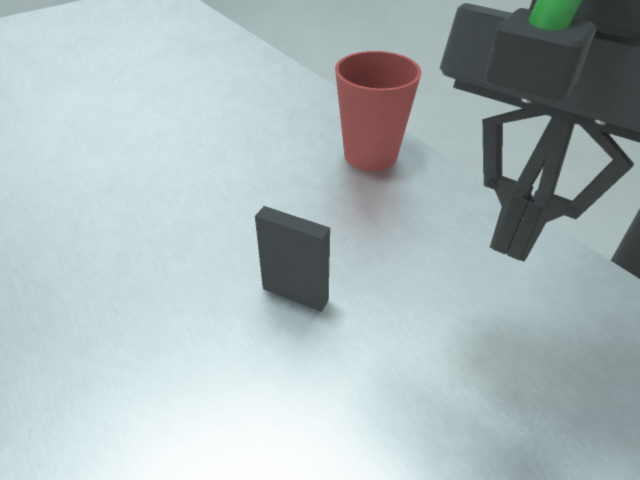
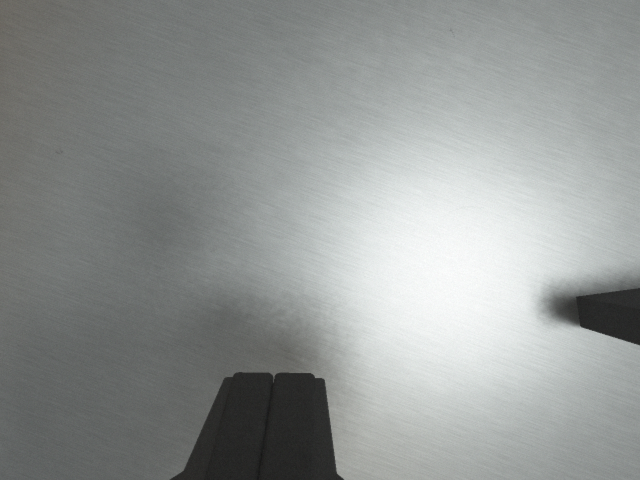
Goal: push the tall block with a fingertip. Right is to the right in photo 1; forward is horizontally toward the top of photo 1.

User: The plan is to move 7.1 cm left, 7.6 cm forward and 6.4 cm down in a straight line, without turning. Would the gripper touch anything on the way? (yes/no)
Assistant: no
